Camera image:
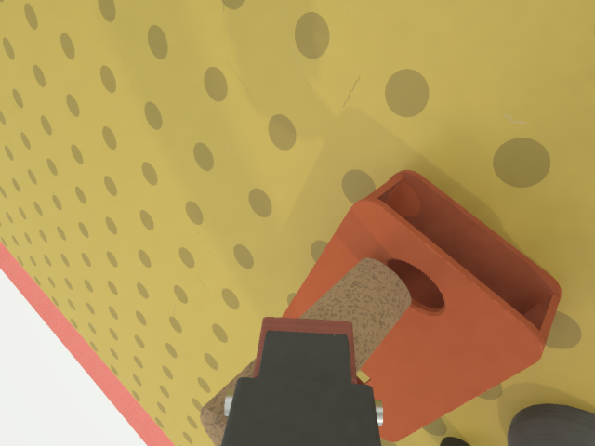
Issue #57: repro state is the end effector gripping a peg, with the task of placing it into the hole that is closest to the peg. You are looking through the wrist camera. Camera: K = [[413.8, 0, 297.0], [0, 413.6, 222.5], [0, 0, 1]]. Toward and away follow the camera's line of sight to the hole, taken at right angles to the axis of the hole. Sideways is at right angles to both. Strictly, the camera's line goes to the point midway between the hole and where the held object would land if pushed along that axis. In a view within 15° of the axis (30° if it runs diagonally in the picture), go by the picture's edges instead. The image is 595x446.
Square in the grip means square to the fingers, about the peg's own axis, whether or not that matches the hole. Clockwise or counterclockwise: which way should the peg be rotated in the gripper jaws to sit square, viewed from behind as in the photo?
Counterclockwise
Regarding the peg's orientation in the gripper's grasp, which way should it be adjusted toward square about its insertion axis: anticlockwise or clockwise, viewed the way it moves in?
Anticlockwise
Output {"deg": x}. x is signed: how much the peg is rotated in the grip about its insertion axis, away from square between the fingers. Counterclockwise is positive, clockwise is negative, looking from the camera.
{"deg": -27}
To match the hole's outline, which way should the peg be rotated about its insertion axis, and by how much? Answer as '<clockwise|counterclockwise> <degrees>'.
counterclockwise 4
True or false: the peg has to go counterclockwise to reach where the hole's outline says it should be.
True.
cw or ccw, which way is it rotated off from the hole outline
cw
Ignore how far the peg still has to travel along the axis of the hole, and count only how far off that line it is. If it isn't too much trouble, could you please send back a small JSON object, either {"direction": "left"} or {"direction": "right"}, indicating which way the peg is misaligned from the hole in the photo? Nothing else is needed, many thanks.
{"direction": "left"}
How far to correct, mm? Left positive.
-8.7 mm
